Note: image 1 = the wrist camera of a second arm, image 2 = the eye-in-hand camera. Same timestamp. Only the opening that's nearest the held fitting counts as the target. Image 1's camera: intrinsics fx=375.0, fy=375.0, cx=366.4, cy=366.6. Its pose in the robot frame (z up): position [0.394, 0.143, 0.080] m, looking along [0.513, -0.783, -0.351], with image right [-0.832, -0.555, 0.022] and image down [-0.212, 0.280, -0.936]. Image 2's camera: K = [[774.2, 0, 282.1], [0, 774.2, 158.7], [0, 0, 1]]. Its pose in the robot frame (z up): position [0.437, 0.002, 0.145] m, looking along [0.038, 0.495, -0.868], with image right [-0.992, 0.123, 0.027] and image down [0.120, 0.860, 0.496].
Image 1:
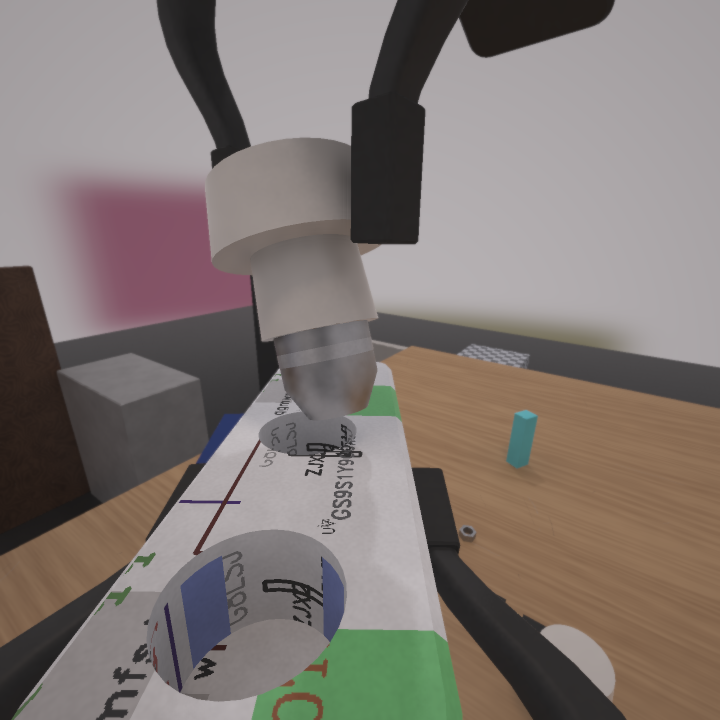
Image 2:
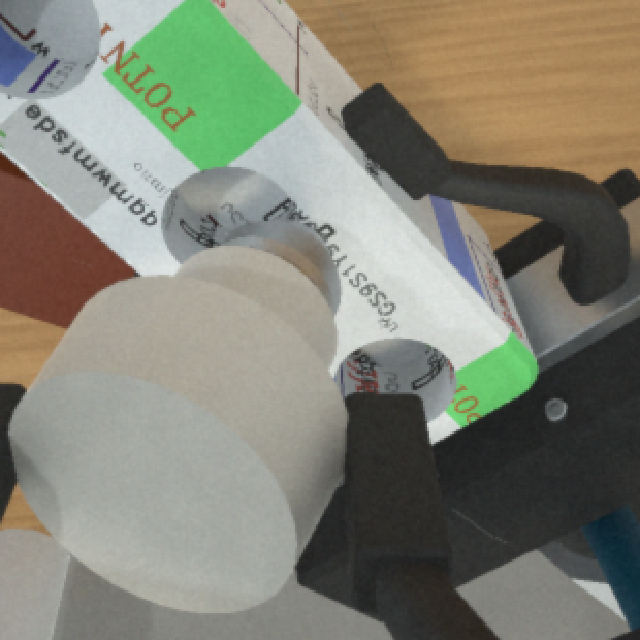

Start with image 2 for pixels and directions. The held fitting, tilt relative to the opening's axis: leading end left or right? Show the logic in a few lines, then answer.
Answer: Leading end at [290, 255]
50 mm back along its center line: [156, 481]
If it were straight, that would be at [286, 506]
The difference has a component of 132.3 px left
At about 8.77 px/mm, that's 132.3 / 8.77 = 15.1 mm
Its tail end leans asin(15.1 / 50) = 18° that way, so its leading end points right
Answer: Right
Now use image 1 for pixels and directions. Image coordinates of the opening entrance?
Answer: [308, 430]
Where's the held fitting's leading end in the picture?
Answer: [338, 411]
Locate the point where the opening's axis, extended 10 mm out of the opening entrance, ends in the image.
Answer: [307, 394]
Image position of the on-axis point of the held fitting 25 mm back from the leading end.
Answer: [315, 305]
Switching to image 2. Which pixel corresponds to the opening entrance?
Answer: [230, 227]
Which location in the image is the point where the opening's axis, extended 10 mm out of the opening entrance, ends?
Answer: [225, 259]
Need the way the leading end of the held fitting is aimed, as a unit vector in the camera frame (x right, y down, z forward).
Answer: [0.32, -0.41, 0.85]
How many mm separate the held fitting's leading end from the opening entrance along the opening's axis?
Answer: 8.6 mm
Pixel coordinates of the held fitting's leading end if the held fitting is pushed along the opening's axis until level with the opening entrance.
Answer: [291, 228]
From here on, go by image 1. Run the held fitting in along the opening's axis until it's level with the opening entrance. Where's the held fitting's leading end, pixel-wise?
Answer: [338, 444]
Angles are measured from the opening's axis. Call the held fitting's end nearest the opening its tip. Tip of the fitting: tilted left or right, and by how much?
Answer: Right by 11°
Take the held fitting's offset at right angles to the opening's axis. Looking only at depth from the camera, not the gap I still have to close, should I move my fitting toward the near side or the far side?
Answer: Toward the far side.
